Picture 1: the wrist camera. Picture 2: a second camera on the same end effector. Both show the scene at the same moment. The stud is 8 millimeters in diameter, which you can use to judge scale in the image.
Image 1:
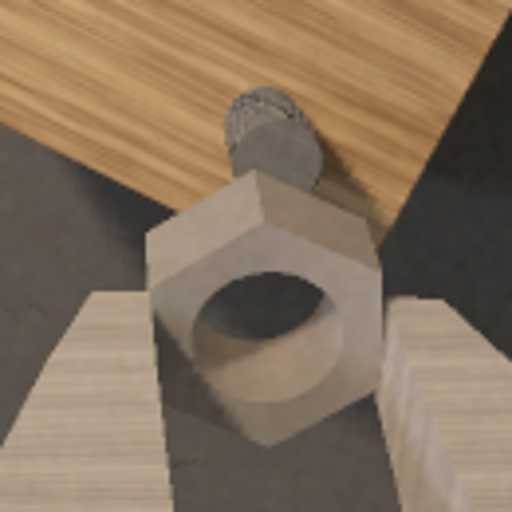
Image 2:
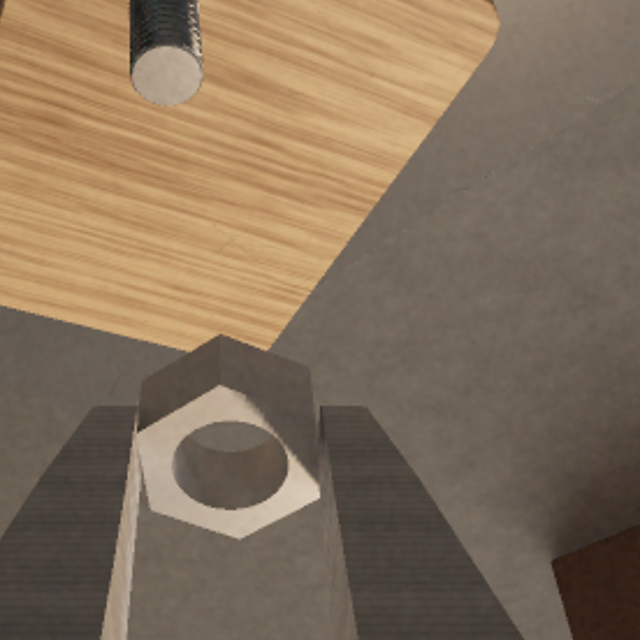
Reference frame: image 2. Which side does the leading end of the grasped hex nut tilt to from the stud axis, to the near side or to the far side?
Far side

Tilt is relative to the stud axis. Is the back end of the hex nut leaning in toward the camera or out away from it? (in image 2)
toward

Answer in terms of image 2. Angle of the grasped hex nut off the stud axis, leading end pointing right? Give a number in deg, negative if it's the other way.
+3

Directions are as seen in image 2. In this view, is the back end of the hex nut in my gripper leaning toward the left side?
Yes

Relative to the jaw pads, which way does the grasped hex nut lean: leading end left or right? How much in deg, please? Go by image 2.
0°

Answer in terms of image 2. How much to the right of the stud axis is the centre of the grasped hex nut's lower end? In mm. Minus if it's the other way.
+4
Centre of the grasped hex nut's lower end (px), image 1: (255, 279)
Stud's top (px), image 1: (277, 162)
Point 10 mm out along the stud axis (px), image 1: (285, 183)
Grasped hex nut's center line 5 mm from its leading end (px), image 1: (263, 322)
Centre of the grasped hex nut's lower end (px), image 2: (230, 410)
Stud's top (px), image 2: (167, 76)
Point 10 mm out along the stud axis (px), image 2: (169, 137)
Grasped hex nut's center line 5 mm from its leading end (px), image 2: (230, 450)
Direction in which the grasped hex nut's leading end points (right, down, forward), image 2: [0.00, -0.59, 0.81]
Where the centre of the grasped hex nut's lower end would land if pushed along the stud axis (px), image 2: (204, 75)
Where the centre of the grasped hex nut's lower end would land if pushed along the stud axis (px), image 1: (231, 161)
